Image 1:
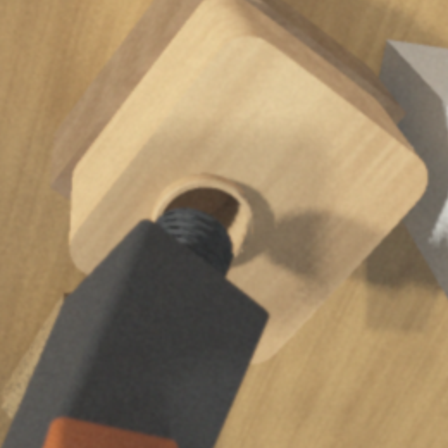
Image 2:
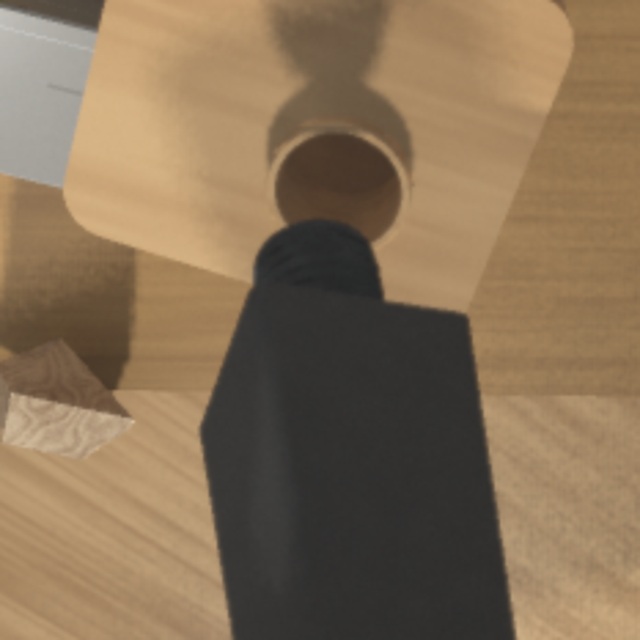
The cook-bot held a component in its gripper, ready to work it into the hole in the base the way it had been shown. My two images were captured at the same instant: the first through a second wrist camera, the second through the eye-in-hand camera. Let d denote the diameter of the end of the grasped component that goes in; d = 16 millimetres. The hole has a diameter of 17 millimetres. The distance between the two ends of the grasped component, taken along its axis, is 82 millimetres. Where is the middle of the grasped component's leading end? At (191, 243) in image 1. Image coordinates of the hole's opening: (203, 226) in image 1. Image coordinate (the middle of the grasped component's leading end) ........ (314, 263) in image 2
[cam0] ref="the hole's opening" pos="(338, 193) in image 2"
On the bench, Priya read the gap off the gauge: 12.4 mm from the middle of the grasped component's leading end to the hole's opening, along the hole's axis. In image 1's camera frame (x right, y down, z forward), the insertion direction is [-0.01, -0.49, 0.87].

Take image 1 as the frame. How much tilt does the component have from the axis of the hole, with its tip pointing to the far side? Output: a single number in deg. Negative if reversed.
-1
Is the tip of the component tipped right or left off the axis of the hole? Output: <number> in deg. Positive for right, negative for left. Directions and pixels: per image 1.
+19
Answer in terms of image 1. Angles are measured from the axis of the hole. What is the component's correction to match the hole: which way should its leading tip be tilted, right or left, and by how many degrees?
Left, 19 degrees
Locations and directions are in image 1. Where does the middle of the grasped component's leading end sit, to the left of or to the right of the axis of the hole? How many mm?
left, 2.8 mm
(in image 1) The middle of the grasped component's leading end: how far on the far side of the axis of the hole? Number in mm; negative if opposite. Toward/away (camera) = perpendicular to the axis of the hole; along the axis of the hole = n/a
-4.1
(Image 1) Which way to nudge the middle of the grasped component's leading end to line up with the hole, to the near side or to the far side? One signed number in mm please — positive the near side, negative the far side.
-4.1
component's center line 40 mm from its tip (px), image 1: (126, 394)
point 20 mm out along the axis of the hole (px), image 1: (215, 282)
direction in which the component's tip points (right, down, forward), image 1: [0.30, -0.54, 0.78]
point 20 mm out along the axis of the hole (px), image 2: (325, 258)
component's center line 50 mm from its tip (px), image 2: (366, 597)
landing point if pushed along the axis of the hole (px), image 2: (323, 223)
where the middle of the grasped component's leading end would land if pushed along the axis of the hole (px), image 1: (185, 211)
